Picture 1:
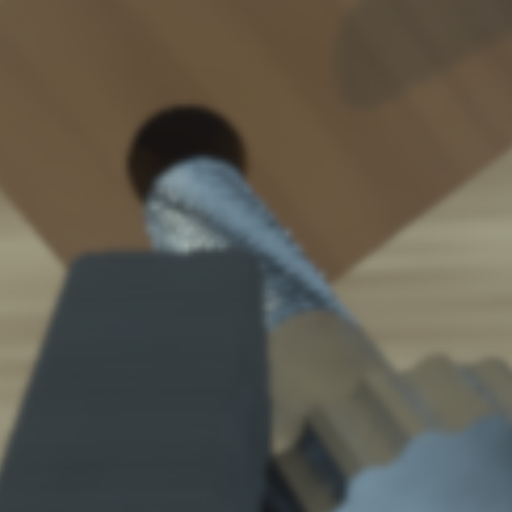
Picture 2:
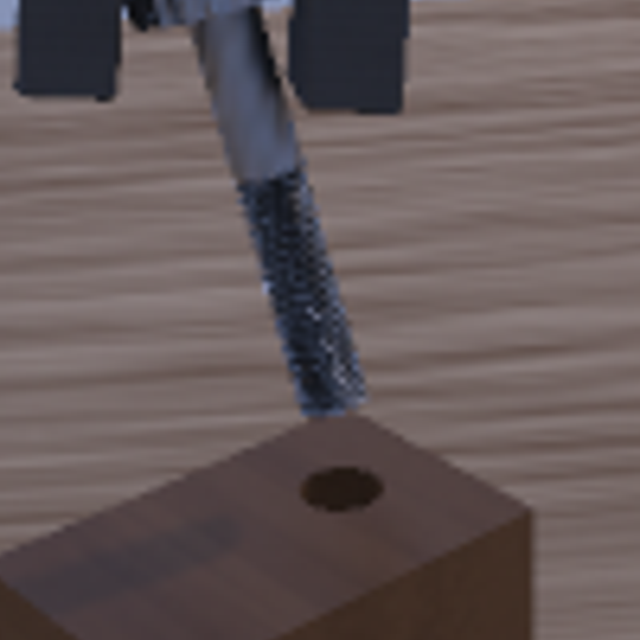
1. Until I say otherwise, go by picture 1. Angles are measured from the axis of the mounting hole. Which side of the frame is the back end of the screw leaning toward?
Right
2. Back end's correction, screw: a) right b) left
b
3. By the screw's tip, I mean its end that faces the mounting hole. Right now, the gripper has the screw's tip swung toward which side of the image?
Left
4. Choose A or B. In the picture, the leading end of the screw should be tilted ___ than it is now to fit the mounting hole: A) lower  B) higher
A
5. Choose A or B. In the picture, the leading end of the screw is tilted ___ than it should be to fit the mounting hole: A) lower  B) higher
B
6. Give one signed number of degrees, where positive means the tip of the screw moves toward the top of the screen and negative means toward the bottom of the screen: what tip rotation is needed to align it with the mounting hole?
-10
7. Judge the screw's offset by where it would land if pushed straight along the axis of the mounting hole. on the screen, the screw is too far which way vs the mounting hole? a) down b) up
a
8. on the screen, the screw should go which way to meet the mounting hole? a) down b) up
b
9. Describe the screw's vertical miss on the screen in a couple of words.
Too far down
